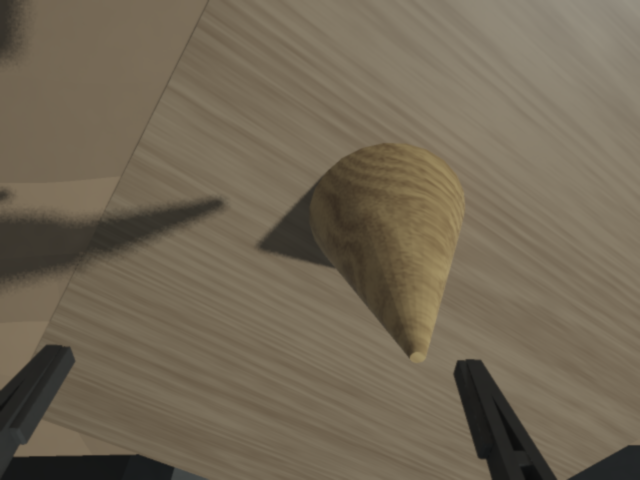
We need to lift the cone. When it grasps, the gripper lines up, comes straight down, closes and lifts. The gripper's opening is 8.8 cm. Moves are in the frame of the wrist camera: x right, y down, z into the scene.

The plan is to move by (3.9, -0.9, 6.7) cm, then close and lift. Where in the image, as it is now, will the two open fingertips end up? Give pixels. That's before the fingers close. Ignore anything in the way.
(272, 284) and (505, 293)

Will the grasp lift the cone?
Yes
